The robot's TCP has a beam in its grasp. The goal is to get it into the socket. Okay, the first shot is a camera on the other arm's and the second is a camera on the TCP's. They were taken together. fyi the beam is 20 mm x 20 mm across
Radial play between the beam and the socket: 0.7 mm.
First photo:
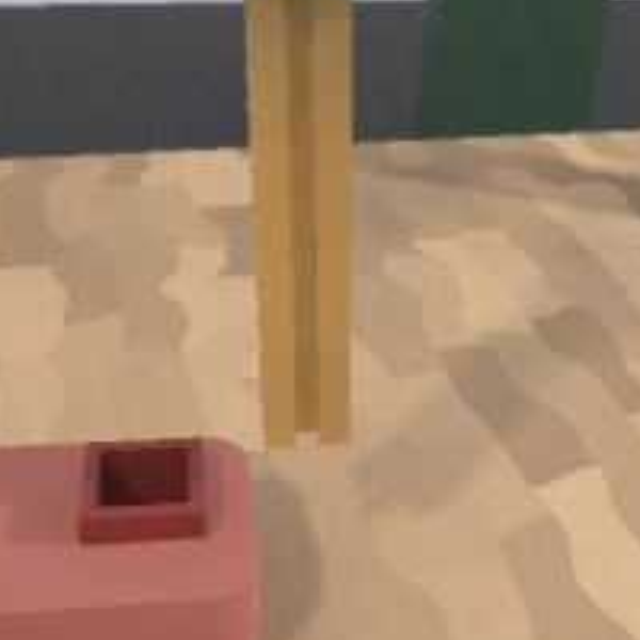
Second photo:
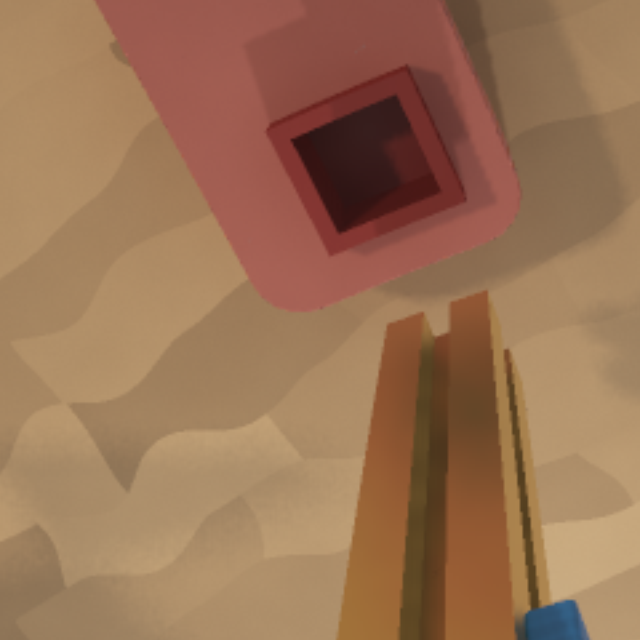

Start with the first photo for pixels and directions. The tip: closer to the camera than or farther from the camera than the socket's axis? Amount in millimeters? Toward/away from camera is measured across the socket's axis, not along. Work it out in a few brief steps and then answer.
The first photo: tip at (304,420), socket at (143,475)
The second photo: tip at (455,352), socket at (366,165)
Let g be the gap along the axis, d the offset away from the first photo's camera, and s the offset to the right in the first photo
s ≈ 38.2 mm
In the first photo it looks 10.0 mm out along the axis: 0.79 g + 0.61 d - 0.06 s = 10.0
In the second photo it looks 23.7 mm across the axis (right is positive): 0.84 d + 0.54 s = 23.7
Solving: g = 12.7 mm, d = 3.7 mm
Answer: farther, 3.7 mm
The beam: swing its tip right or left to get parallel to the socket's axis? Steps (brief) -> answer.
Tip at (304,420)
50 mm back along its center line: (300,231)
If it were straight, that would be at (312,231)
The difference has a component of 11.7 px left
At about 4.55 px/mm, that's 11.7 / 4.55 = 2.6 mm
Its rear end leans asin(2.6 / 50) = 3° that way, so its tip points right
Answer: left
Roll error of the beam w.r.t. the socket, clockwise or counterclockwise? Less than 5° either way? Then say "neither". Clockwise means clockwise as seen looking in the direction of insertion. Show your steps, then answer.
Across its tip, its midline runs from (262,423) to (345,417)
Matched to the socket, that would run from (262,424) to (345,416)
So it's rolled about 2° clockwise
Answer: neither
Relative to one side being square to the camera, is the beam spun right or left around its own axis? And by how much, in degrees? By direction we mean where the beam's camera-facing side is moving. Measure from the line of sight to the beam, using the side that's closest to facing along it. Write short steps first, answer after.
Across its tip, its midline runs from (262,423) to (345,417)
Square to the camera, that would run from (262,421) to (346,419)
So it's rolled about 4° right
Answer: right, 4°
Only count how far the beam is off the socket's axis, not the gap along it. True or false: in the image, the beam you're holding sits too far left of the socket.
False
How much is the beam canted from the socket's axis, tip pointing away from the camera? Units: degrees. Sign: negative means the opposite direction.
0
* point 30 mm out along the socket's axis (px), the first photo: (139,368)
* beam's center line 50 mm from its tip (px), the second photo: (455,462)
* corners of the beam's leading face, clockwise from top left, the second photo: (387,324), (487,289), (522,381), (424,413)
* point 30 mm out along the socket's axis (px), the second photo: (358,205)
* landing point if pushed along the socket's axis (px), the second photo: (454,329)
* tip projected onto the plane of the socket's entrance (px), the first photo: (302,463)
